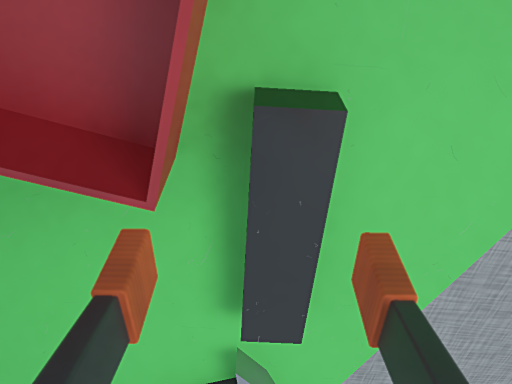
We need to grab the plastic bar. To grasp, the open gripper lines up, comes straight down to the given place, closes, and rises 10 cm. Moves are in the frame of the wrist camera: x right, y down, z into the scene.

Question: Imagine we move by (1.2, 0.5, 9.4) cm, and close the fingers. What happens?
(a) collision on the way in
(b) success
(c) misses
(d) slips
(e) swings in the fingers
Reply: b
